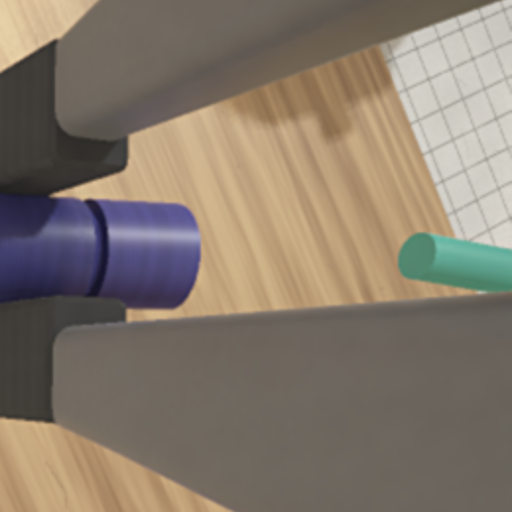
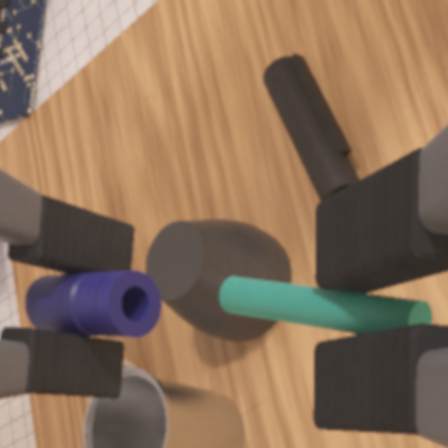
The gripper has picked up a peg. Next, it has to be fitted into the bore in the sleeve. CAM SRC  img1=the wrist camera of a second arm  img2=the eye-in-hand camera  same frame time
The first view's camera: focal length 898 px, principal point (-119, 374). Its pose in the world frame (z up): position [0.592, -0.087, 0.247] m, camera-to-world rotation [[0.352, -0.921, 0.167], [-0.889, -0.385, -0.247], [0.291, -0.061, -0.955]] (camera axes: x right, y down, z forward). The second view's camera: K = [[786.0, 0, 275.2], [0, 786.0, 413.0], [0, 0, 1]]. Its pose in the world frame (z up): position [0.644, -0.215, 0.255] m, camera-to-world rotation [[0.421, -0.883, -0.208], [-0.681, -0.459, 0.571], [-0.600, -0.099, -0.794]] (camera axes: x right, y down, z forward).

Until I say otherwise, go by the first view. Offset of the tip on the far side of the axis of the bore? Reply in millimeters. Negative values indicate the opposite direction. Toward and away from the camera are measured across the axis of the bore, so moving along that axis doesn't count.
-3
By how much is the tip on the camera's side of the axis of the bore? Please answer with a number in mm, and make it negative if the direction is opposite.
3
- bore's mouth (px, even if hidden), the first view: (171, 257)
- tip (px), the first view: (416, 255)
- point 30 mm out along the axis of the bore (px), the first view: (445, 268)
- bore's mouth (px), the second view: (135, 304)
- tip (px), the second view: (232, 294)
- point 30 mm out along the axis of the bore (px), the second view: (288, 303)
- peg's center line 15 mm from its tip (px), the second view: (325, 308)
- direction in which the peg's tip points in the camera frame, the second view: [-0.73, -0.20, 0.65]
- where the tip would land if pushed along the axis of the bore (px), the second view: (118, 296)
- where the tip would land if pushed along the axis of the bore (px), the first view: (190, 246)
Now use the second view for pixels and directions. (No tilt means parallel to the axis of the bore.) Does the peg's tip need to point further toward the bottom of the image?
Yes
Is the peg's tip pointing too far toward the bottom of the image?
No
